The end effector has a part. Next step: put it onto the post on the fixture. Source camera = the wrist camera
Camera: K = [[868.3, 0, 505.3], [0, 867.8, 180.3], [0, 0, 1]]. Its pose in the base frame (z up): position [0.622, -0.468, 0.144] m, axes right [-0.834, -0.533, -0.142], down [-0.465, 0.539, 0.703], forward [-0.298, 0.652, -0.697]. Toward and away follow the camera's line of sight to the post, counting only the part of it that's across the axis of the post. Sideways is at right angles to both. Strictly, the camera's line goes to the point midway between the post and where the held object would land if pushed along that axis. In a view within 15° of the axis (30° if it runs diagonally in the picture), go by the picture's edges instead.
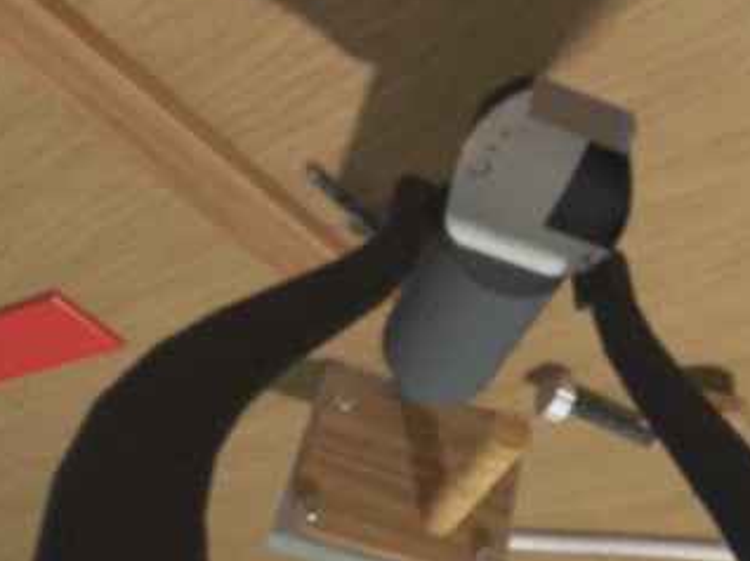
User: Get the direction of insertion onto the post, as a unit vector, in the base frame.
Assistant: [-0.21, 0.98, 0.00]

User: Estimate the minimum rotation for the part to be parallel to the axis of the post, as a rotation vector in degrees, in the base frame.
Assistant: [0, 0, 0]

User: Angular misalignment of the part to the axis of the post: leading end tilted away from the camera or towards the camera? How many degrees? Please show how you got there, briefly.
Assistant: If it were straight, the part would be seen about 32° from end-on
It's seen about 32° from end-on
Its back end leans 32 - 32 = 0°
So: 0 degrees

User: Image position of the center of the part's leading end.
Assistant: (423, 375)

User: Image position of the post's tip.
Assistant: (511, 430)

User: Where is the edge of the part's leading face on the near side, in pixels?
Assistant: (405, 397)

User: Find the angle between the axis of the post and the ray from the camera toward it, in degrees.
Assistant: 33 degrees

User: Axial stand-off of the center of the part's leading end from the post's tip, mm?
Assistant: 11.8 mm

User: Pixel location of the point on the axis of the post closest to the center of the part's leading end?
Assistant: (529, 408)

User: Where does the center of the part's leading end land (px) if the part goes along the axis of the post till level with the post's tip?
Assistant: (409, 398)
